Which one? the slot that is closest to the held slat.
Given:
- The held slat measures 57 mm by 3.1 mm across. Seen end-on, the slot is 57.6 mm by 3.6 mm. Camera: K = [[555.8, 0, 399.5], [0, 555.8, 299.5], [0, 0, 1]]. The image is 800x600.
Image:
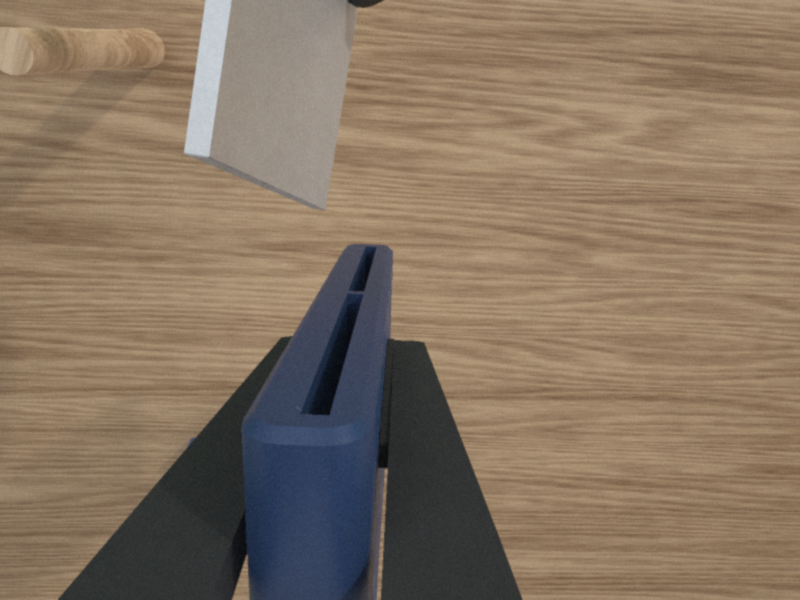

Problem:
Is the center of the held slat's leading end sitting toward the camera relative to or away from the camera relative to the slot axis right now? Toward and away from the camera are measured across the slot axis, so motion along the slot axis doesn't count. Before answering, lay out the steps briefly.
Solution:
Leading end at (276, 191), slot at (341, 336)
Gap along the axis ≈ 24.0 mm
Pushed straight in, it lands at (279, 326)
Its miss has a component of 11.0 px away from the camera
Scale that way ≈ 1.85 px/mm
Offset = 11.0 / 1.85 = 5.9 mm
Answer: away

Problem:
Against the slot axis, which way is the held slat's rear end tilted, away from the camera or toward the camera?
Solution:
away

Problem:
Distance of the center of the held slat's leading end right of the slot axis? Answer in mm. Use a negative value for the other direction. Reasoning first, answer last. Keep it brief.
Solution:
Leading end at (276, 191), slot at (341, 336)
Gap along the axis ≈ 24.0 mm
Pushed straight in, it lands at (279, 326)
Its miss has a component of 61.7 px left
Scale that way ≈ 5.76 px/mm
Offset = 61.7 / 5.76 = 10.7 mm
Answer: -10.7

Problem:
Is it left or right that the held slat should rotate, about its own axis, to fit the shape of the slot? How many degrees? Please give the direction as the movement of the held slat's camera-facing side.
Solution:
right, 7°

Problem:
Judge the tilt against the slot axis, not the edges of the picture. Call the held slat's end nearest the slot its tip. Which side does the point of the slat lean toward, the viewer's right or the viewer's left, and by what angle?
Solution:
The viewer's left, 9°

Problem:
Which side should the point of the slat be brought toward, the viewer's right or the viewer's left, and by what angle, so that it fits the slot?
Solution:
The viewer's right, 9°
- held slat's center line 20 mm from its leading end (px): (294, 70)
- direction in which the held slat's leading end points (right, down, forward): [-0.17, 0.98, 0.07]
